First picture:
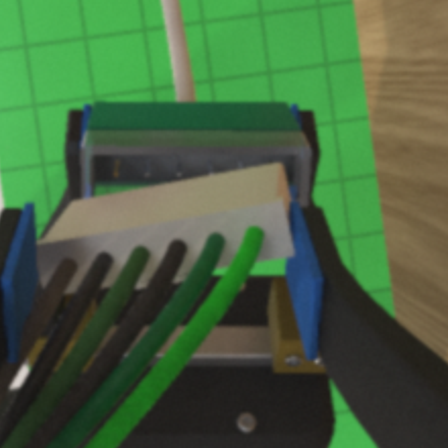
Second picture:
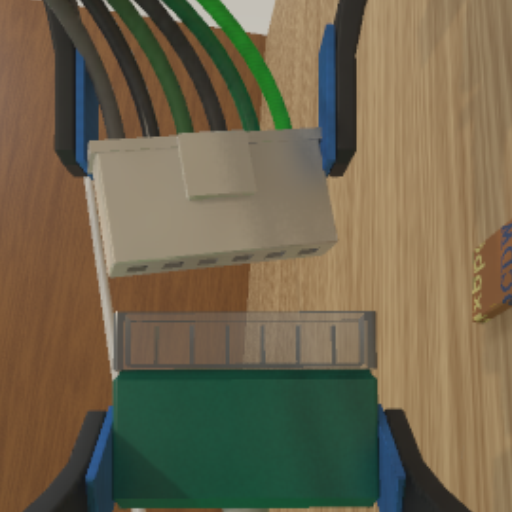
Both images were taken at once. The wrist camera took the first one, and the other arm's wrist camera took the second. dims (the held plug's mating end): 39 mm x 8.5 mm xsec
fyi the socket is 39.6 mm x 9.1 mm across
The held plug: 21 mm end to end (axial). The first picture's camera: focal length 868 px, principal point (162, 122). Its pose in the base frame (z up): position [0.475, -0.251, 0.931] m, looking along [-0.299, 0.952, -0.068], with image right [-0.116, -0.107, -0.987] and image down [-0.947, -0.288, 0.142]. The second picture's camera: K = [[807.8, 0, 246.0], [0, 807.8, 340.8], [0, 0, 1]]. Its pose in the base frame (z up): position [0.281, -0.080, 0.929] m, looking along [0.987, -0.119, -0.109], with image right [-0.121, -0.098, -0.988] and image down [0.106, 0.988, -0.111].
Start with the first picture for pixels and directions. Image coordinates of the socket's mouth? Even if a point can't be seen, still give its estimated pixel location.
(195, 177)
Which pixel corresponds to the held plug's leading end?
(178, 204)
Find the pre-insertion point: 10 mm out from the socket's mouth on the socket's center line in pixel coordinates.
(197, 197)
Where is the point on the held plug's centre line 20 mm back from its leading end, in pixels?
(160, 248)
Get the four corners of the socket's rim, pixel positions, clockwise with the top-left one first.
(89, 154), (302, 154), (299, 200), (90, 199)
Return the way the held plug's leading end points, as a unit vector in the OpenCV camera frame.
[0.16, -0.26, 0.95]
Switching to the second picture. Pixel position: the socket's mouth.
(244, 316)
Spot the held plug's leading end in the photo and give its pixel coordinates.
(225, 259)
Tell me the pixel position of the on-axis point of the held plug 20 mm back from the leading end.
(205, 148)
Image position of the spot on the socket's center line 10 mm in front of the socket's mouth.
(244, 259)
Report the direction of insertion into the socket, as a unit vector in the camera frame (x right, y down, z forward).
[0.01, 0.99, -0.11]
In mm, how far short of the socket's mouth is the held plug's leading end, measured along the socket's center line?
10 mm
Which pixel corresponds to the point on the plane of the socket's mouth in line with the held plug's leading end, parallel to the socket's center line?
(225, 315)
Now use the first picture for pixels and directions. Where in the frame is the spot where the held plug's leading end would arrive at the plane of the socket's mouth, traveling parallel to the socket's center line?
(177, 184)
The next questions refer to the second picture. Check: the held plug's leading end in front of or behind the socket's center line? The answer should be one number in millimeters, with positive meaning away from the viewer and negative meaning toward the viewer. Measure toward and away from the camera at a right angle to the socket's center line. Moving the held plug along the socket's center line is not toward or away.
-1
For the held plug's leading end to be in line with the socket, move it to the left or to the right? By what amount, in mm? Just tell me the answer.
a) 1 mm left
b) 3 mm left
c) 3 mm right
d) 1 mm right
c
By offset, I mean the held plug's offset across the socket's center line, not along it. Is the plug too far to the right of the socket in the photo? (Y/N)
N
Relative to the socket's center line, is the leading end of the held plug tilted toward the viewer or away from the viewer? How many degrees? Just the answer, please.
Toward, 2°
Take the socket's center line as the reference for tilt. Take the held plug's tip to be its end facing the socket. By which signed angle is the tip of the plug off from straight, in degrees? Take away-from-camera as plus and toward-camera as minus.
-2°
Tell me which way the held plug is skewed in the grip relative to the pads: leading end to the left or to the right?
Right
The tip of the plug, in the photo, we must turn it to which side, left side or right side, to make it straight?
left
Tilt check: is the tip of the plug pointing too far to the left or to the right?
right
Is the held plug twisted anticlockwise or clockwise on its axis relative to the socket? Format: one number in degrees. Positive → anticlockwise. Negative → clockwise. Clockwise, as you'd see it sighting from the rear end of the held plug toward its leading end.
15
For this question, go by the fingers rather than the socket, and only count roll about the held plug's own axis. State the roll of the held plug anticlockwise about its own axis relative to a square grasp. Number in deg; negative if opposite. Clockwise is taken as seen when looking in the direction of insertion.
14
